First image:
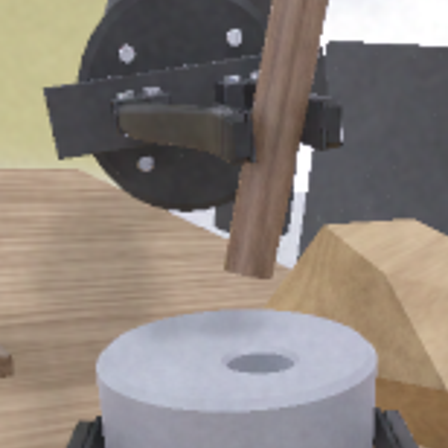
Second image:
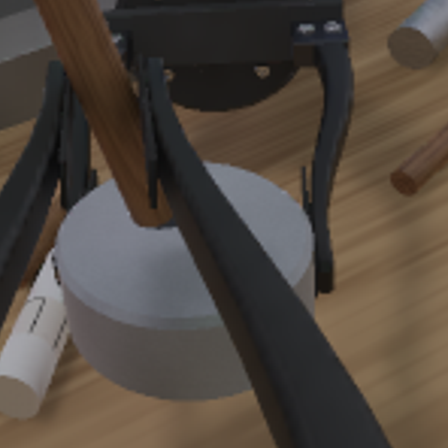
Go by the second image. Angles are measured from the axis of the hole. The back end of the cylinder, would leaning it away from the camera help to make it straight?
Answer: Yes
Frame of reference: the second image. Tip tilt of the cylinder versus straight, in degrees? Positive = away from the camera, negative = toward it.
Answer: +2°
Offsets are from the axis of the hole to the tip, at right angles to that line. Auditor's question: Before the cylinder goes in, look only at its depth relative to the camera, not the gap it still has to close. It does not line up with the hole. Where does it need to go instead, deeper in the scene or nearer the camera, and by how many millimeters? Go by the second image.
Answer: Deeper in the scene, 15.7 mm
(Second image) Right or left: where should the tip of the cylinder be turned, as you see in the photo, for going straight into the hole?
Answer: left
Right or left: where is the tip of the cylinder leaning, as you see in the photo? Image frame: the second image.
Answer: right
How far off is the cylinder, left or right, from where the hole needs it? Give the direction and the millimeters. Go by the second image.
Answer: 1.2 mm left
